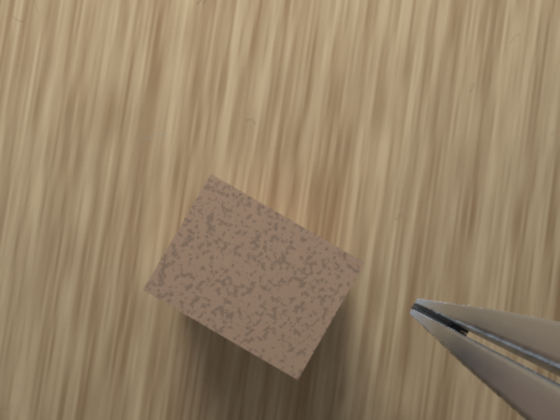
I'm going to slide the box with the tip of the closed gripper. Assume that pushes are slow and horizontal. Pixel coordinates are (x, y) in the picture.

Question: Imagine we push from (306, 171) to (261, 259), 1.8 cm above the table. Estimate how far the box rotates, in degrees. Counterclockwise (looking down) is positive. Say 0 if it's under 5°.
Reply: 0
